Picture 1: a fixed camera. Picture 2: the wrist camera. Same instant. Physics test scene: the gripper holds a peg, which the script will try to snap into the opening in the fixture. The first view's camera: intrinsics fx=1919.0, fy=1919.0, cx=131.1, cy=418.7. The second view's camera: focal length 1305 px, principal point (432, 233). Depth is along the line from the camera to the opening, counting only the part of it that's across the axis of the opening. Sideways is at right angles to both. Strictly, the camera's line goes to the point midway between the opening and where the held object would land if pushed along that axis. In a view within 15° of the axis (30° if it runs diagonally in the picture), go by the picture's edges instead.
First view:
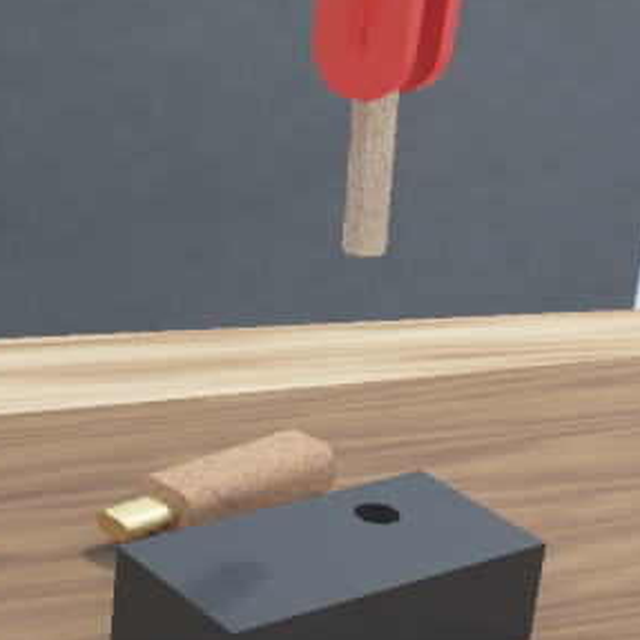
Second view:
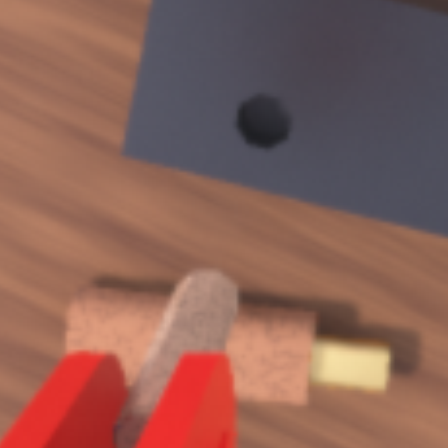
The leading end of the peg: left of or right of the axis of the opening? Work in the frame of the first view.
Left
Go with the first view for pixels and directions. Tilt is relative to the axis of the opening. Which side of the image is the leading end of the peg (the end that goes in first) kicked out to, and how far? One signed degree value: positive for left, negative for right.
-3°
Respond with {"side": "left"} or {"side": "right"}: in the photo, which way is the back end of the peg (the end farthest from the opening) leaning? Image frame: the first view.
{"side": "left"}
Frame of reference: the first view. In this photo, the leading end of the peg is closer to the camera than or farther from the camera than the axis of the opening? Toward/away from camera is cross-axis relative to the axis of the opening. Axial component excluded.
Farther
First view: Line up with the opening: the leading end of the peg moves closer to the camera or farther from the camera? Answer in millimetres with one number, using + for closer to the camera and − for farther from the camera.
+7.1
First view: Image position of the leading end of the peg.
(363, 251)
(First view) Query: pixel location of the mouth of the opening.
(377, 513)
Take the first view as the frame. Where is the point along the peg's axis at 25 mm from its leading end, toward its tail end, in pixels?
(373, 116)
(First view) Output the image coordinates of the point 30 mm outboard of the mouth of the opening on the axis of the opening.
(396, 366)
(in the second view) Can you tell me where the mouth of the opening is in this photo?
(263, 121)
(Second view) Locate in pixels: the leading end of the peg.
(208, 297)
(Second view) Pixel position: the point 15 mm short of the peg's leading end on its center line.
(187, 349)
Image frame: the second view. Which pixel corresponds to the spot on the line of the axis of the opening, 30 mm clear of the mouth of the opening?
(236, 172)
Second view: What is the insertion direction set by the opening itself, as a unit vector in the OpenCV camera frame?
[0.00, -0.31, 0.95]
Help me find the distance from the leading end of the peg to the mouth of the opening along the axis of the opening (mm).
49.0 mm
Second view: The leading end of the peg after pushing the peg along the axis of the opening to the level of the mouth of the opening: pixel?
(257, 188)
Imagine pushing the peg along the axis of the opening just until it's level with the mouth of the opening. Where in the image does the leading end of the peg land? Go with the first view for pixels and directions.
(334, 492)
